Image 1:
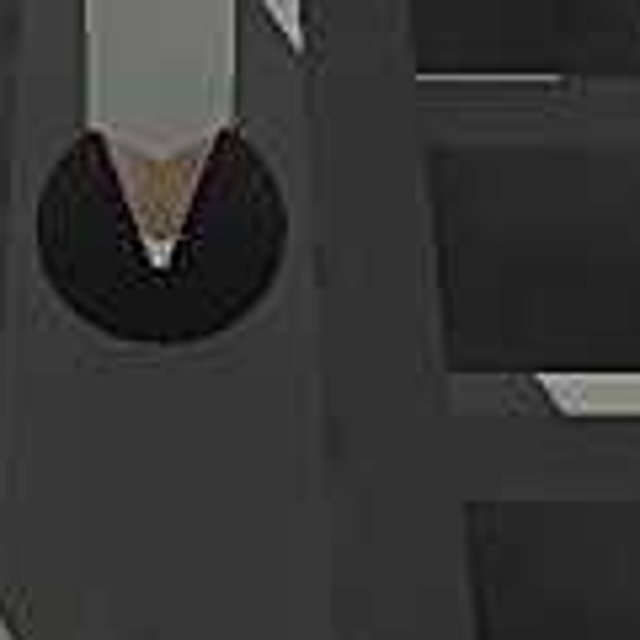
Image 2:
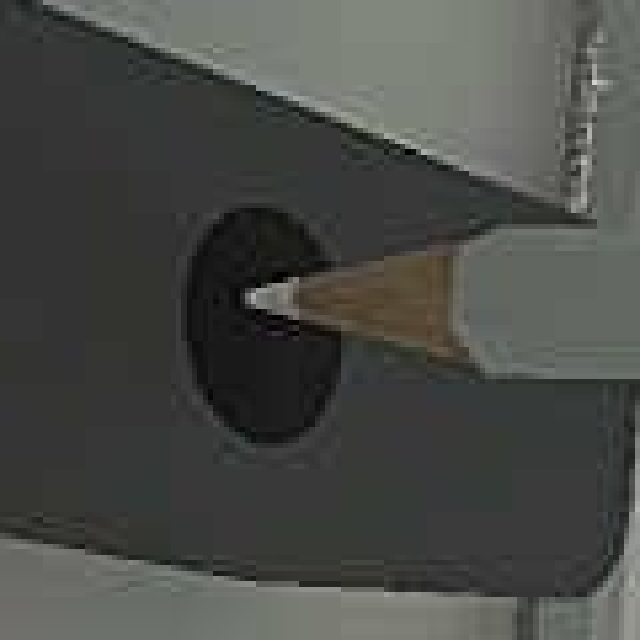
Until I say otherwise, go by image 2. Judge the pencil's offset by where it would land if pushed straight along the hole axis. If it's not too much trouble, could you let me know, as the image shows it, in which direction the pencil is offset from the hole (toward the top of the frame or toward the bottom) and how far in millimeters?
Toward the top of the frame, 1.6 mm

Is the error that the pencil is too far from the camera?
No

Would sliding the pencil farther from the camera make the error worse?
No
